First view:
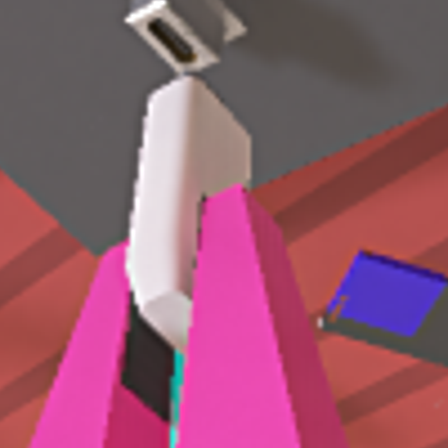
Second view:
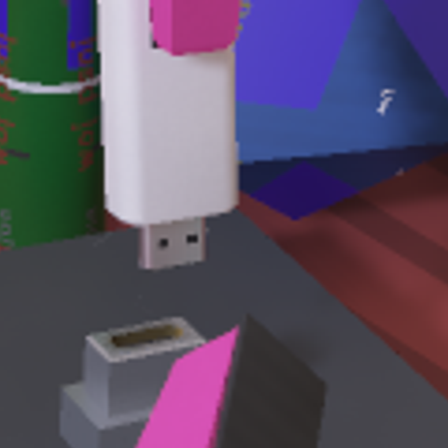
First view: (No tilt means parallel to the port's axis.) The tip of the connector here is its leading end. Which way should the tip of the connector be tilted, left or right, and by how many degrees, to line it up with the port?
Right, 6 degrees
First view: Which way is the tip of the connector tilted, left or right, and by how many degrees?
Left, 6 degrees
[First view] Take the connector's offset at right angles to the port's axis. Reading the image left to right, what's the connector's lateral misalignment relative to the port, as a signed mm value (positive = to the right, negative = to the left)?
+5.9 mm
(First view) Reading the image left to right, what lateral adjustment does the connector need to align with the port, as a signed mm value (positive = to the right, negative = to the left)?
-5.9 mm
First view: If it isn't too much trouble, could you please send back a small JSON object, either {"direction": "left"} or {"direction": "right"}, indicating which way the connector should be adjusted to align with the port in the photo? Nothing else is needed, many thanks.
{"direction": "left"}
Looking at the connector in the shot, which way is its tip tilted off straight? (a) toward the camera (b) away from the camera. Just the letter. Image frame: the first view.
b
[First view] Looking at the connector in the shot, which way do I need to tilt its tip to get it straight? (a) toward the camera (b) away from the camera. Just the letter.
a
